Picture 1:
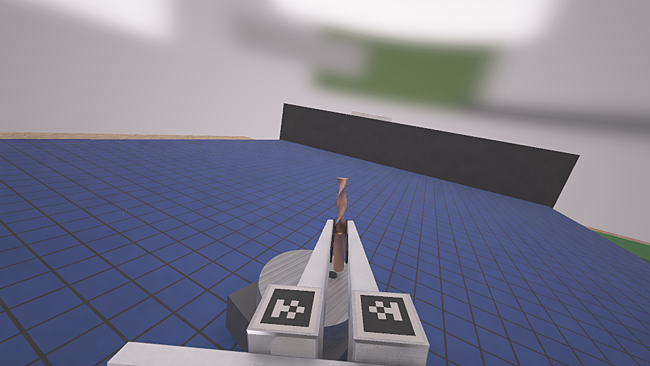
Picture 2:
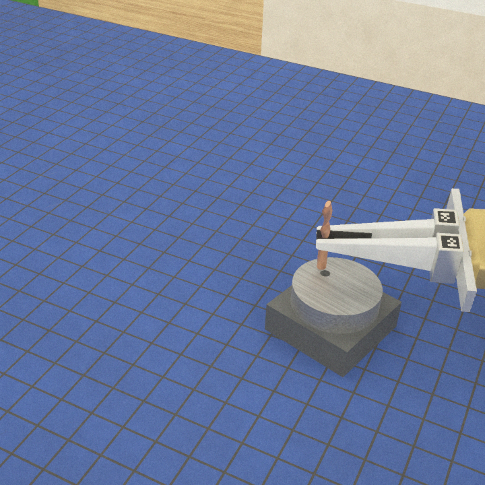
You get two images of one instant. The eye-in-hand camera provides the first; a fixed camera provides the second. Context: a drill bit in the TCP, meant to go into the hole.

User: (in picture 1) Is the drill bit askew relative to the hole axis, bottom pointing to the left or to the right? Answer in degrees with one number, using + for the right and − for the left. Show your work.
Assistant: Bottom at [338, 269]
50 mm back along its center line: [341, 200]
If it were straight, that would be at [354, 203]
The difference has a component of 12.9 px to the left
At about 1.58 px/mm, that's 12.9 / 1.58 = 8.2 mm
Its tail end leans asin(8.2 / 50) = 9° that way, so its bottom points to the right
=> 9
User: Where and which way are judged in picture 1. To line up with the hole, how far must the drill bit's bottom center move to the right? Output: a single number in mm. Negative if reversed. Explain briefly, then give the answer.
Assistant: Bottom at [338, 269], hole at [332, 274]
Gap along the axis ≈ 2.8 mm
Pushed straight in, it lands at [337, 272]
Its miss has a component of 5.0 px to the right
Scale that way ≈ 1.46 px/mm
Offset = 5.0 / 1.46 = 3.4 mm
=> -3.4
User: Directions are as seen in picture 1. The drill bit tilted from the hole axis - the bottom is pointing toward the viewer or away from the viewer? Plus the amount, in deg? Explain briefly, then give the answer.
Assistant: Bottom at [338, 269]
50 mm back along its center line: [341, 200]
If it were straight, that would be at [354, 203]
The difference has a component of 0.3 px away from the viewer
At about 0.52 px/mm, that's 0.3 / 0.52 = 0.6 mm
Its tail end leans asin(0.6 / 50) = 1° that way, so its bottom points toward the viewer
=> Toward, 1 deg
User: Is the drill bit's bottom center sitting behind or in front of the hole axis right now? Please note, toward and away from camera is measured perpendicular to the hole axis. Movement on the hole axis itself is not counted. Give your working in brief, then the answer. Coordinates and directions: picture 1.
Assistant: Picture 1: bottom at [338, 269], hole at [332, 274]
Picture 2: bottom at [321, 267], hole at [325, 273]
Let g be the gap along the axis, d the offset away from picture 1's camera, and s the offset to the right in picture 1
s ≈ 3.4 mm
In picture 1 it looks 4.4 mm out along the axis: 0.79 g + 0.61 d - 0.01 s = 4.4
In picture 2 it looks -3.5 mm across the axis (right is positive): -1.0 d + 0.03 s = -3.5
Solving: g = 2.8 mm, d = 3.6 mm
=> Behind
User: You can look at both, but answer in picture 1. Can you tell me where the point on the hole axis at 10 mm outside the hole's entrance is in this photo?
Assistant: [334, 262]
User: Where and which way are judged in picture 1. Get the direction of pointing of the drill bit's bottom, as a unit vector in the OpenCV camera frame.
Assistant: [-0.02, 0.97, 0.24]
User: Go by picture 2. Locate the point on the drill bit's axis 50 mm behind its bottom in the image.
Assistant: [326, 219]
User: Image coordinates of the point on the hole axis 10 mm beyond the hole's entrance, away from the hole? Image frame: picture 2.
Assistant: [326, 262]
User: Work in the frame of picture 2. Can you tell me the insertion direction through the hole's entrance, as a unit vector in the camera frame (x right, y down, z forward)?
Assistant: [-0.04, 0.81, 0.59]
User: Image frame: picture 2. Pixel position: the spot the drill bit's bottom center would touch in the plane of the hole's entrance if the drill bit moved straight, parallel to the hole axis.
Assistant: [321, 269]
